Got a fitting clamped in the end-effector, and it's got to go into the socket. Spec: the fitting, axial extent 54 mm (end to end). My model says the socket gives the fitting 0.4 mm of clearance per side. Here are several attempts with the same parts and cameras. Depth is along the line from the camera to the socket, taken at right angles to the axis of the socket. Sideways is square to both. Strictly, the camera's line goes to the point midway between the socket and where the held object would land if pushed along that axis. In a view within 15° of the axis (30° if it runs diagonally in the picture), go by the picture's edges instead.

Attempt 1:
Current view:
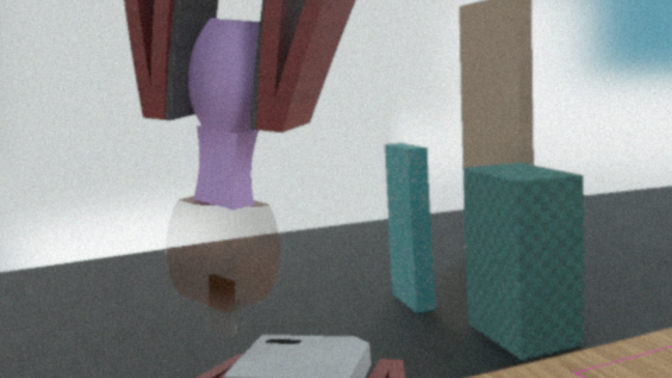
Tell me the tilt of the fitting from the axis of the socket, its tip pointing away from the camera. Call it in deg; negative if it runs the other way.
5
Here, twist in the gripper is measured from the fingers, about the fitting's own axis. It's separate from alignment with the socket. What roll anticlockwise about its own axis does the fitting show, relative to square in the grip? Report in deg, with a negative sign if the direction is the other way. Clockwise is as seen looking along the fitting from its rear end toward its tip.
-20
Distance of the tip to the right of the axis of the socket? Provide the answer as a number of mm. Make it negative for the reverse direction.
-11
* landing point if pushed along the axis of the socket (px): [223, 339]

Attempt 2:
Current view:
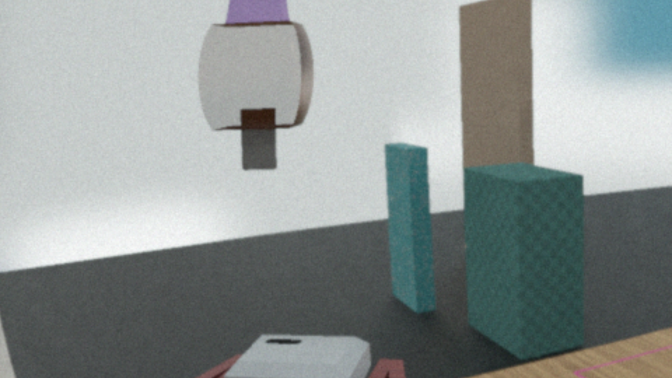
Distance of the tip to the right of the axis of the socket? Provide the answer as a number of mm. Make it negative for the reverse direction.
-1
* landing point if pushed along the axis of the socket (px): [276, 343]

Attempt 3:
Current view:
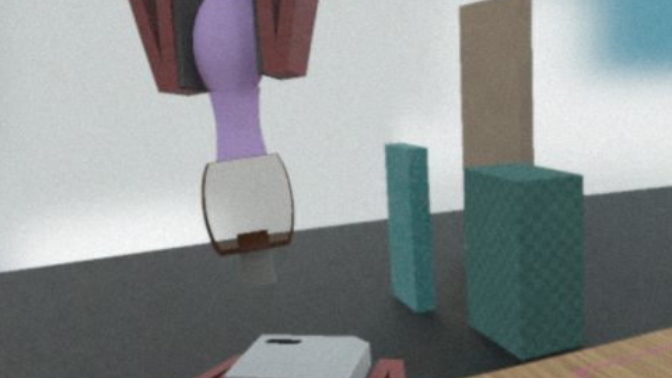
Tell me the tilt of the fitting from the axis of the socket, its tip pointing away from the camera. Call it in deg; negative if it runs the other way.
-6
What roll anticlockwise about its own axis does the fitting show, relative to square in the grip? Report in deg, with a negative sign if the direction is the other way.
18
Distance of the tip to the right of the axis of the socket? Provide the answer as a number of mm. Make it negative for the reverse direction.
-3
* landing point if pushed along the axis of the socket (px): [264, 321]

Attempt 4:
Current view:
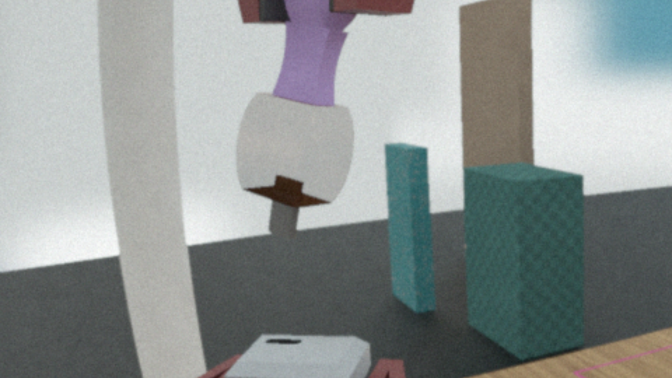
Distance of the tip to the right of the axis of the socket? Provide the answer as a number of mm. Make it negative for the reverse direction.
2
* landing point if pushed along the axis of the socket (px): [291, 332]

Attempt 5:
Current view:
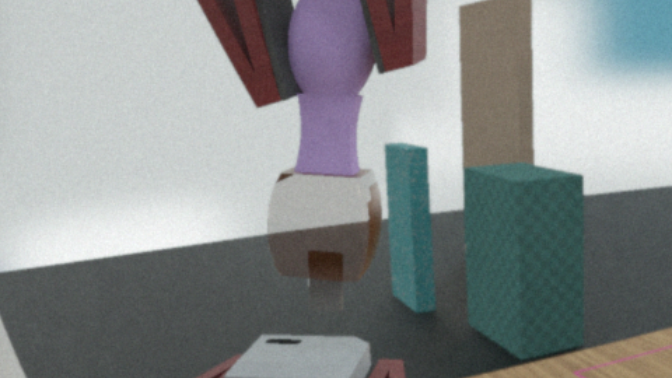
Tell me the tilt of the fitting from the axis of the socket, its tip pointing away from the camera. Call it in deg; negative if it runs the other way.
2
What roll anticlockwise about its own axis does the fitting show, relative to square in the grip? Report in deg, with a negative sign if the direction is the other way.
1
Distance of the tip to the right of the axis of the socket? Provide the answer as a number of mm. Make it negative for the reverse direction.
8
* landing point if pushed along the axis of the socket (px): [328, 342]

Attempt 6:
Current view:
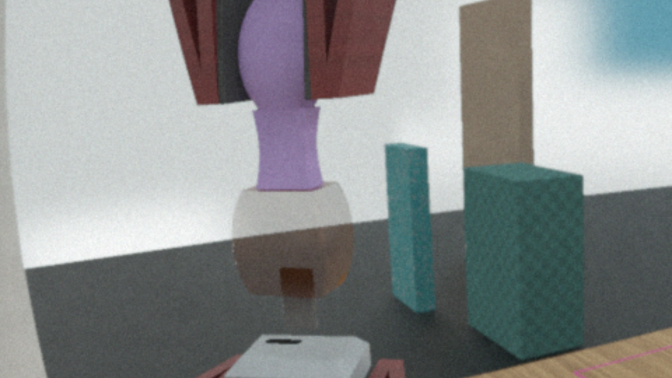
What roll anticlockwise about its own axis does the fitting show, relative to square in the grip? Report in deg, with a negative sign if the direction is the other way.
0
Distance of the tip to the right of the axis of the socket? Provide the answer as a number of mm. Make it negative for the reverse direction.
3
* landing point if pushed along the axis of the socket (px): [304, 349]

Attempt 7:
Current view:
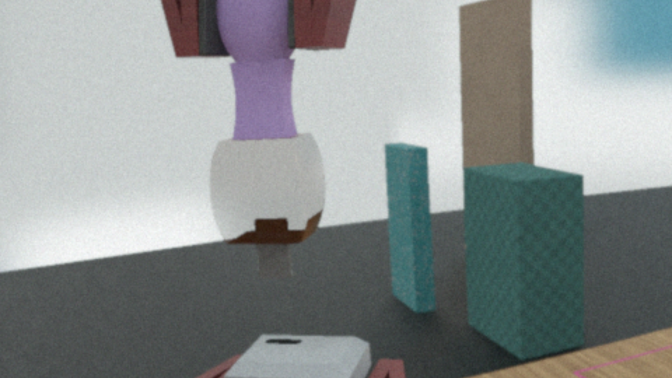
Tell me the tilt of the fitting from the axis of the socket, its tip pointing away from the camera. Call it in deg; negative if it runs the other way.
0
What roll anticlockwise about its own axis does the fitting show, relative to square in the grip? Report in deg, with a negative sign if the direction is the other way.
-1
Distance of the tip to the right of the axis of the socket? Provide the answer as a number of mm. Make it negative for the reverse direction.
0
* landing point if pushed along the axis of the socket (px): [283, 341]
